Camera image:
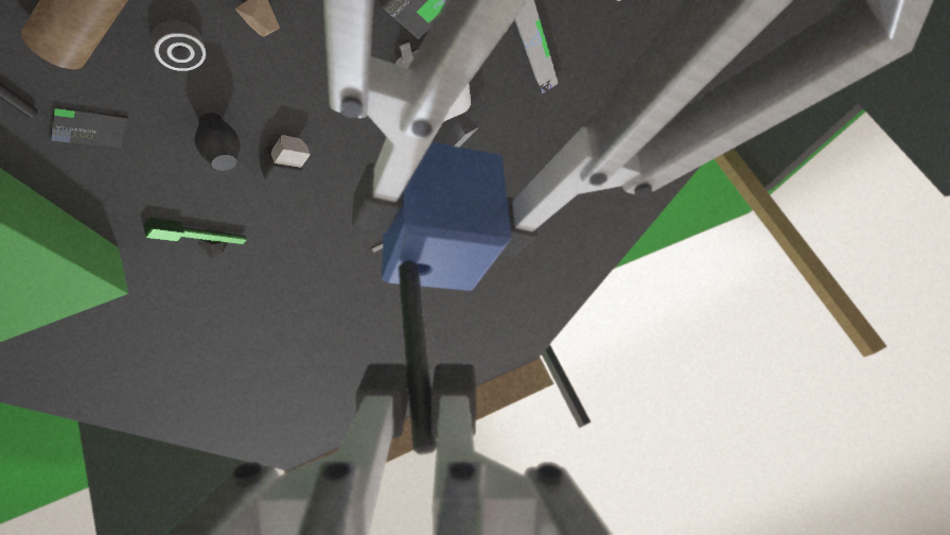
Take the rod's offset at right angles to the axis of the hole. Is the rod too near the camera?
Yes
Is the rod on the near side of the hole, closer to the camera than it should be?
Yes
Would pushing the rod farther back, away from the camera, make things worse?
No
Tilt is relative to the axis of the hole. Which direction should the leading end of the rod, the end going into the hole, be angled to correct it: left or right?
right
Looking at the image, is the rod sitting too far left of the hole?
Yes
